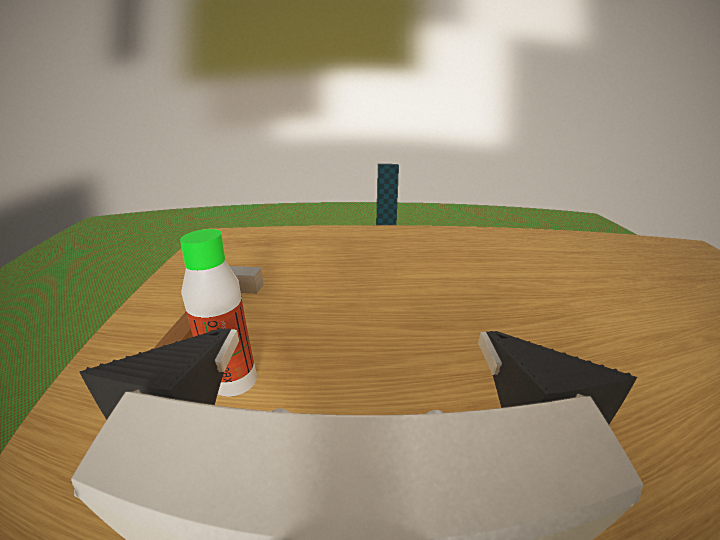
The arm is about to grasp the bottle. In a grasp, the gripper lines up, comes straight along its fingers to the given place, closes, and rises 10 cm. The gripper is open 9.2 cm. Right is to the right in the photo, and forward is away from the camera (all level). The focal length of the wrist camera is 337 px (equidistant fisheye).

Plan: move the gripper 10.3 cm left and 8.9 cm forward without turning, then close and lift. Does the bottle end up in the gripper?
Yes

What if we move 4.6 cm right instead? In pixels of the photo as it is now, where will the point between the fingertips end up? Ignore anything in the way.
(479, 337)

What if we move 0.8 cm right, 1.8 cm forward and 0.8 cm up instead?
(378, 295)

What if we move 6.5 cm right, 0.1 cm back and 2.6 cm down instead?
(505, 384)

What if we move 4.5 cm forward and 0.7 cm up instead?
(359, 269)

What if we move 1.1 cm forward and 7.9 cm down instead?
(357, 441)

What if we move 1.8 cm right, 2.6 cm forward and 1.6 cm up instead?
(403, 269)

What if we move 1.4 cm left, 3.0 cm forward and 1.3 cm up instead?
(327, 271)

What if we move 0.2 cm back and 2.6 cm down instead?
(358, 391)
